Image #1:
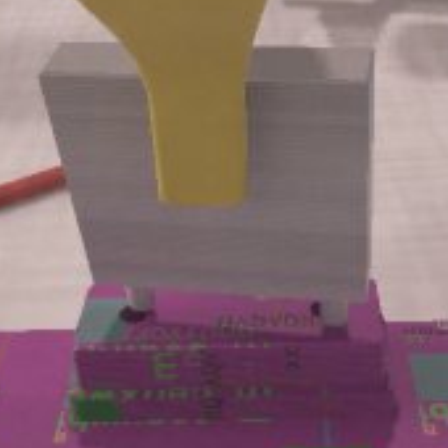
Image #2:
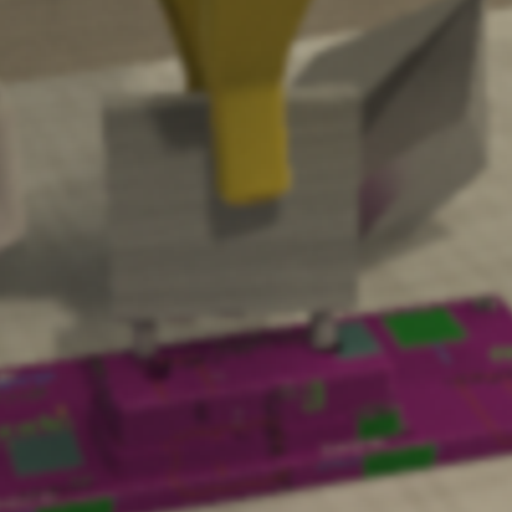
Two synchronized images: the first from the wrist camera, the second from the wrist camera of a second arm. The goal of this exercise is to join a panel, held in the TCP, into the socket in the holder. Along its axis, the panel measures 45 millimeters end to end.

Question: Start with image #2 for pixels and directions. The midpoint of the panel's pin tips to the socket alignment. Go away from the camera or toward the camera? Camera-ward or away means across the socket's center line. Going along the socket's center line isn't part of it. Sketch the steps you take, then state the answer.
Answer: Image #2: bottom at (233, 349), socket at (243, 360)
Image #1: bottom at (236, 311), socket at (229, 311)
Let g be the gap along the axis, d the offset away from image #2's camera, and s the offset to the right in image #2
s ≈ -1.7 mm
In image #2 it looks 1.9 mm out along the axis: 0.86 g + 0.51 d = 1.9
In image #1 it looks -0.1 mm out along the axis: 0.8 g - 0.56 d + 0.2 s = -0.1
Solving: g = 1.3 mm, d = 1.5 mm
Final answer: toward
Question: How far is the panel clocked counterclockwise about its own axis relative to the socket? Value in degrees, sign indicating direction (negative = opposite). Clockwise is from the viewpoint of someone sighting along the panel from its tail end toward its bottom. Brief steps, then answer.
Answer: Across its bottom, its midline runs from (133, 354) to (333, 344)
Matched to the socket, that would run from (135, 361) to (329, 338)
So it's rolled about 10° clockwise
Final answer: -10
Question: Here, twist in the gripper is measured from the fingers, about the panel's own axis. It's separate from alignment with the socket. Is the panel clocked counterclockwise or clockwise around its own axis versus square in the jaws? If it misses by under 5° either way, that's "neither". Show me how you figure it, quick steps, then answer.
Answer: Across its bottom, its midline runs from (133, 354) to (333, 344)
Square in the fingers, that would run from (135, 361) to (329, 338)
So it's rolled about 10° clockwise
Final answer: clockwise
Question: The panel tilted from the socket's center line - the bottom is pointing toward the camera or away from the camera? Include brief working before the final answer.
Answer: Bottom at (233, 349)
20 mm back along its center line: (232, 240)
If it were straight, that would be at (232, 247)
The difference has a component of 7.7 px away from the camera
At about 2.64 px/mm, that's 7.7 / 2.64 = 2.9 mm
Its tail end leans asin(2.9 / 20) = 8° that way, so its bottom points toward the camera
Final answer: toward
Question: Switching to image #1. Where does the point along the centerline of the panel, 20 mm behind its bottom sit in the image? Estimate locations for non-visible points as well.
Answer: (224, 213)
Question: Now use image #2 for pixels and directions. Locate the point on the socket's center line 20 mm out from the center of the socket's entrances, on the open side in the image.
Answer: (242, 258)
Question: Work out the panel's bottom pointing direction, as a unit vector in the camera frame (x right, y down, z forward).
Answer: [0.04, 0.90, 0.43]
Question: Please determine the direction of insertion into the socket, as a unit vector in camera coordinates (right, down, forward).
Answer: [0.04, 0.83, 0.56]
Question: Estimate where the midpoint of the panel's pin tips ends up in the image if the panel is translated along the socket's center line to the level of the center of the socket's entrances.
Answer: (233, 356)
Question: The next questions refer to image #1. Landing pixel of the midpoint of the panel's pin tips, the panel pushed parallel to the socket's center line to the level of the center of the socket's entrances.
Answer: (237, 318)
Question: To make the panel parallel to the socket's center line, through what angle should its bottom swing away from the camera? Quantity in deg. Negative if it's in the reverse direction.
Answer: -8
